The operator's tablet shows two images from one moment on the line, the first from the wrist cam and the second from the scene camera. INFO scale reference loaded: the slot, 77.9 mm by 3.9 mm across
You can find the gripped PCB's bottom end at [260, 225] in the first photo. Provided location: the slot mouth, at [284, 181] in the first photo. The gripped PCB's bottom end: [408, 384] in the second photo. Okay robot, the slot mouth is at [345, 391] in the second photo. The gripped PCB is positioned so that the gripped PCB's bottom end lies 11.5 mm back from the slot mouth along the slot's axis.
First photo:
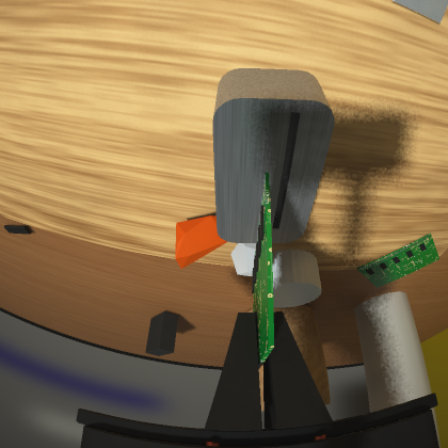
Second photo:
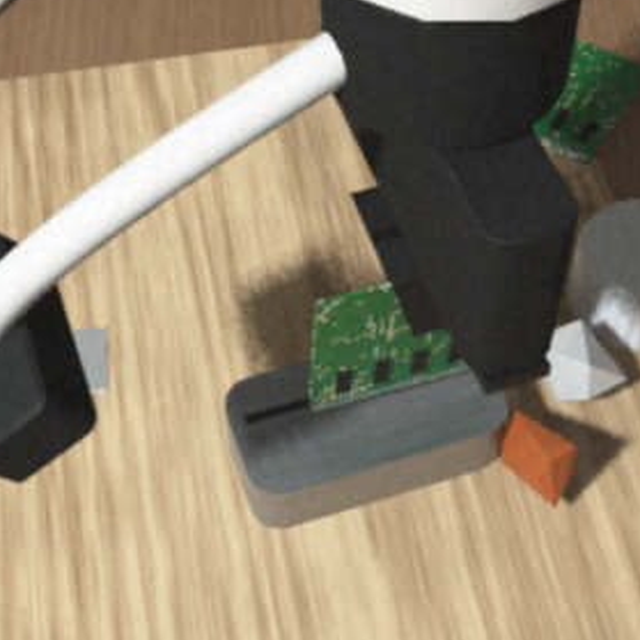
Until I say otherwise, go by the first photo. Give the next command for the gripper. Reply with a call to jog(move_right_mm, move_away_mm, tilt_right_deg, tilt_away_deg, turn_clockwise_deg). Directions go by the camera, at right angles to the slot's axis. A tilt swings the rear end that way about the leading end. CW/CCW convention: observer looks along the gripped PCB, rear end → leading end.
jog(13.7, -17.9, 2, -1, 0)
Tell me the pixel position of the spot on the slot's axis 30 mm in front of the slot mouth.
[291, 232]
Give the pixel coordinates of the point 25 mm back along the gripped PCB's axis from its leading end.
[260, 270]
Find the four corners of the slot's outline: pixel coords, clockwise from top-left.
[291, 112], [300, 112], [279, 228], [272, 229]
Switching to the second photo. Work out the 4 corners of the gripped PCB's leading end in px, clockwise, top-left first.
[312, 408], [499, 356], [501, 360], [314, 411]
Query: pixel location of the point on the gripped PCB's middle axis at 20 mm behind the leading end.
[413, 354]
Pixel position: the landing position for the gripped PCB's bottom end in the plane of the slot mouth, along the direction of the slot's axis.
[406, 400]
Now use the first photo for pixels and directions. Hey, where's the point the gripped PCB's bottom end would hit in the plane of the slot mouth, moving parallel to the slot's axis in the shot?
[259, 207]
